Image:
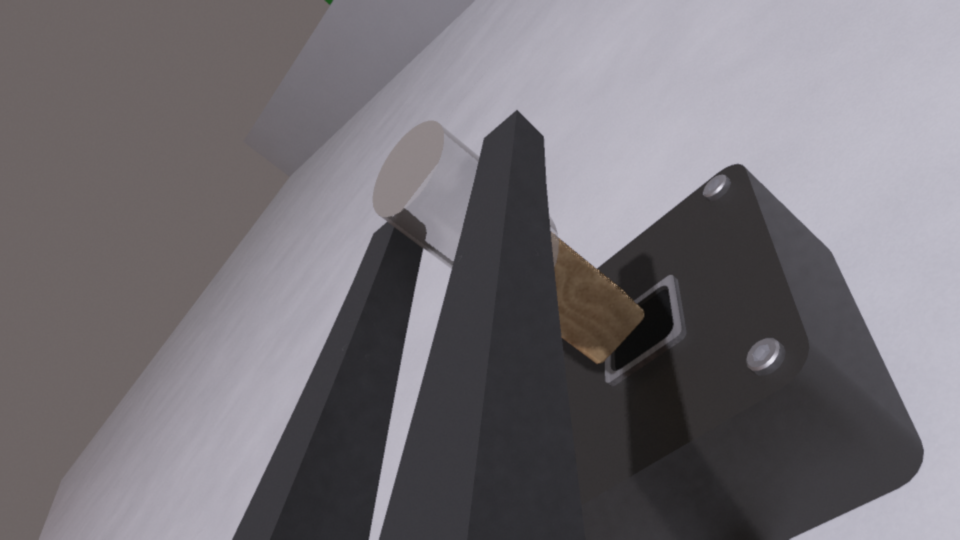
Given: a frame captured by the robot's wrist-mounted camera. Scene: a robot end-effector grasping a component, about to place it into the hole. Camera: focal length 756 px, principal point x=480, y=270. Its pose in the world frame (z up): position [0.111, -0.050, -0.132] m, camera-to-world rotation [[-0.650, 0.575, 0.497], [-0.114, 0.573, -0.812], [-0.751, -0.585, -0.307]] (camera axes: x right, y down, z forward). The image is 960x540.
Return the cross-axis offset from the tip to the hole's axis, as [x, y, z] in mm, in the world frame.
[-1.9, -2.1, 0.0]
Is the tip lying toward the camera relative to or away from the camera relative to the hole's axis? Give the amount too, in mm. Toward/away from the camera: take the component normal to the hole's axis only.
toward, 1.0 mm
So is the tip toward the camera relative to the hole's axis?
yes
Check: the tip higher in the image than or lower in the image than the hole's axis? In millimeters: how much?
lower, 2.7 mm
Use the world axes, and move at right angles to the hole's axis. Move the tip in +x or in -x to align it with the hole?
-x
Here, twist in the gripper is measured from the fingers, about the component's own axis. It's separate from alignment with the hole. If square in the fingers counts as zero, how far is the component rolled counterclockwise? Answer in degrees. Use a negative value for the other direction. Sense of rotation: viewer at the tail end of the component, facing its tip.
23
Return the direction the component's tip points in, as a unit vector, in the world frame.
[0.02, -0.07, -1.00]
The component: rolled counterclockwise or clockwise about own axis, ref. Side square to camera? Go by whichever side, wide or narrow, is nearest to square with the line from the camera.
clockwise
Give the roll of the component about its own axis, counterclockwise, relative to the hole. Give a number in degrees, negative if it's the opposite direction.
23
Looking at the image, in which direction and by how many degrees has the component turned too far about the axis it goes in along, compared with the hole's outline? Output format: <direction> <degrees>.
counterclockwise 23
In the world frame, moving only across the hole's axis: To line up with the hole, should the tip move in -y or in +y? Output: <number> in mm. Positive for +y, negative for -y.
-2.1
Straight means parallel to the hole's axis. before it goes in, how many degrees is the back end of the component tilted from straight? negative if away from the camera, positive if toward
+4°
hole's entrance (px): x=639, y=327
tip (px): x=611, y=326
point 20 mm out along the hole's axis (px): x=548, y=252
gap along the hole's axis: 4.5 mm
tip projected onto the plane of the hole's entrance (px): x=631, y=342
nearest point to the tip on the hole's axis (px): x=619, y=311
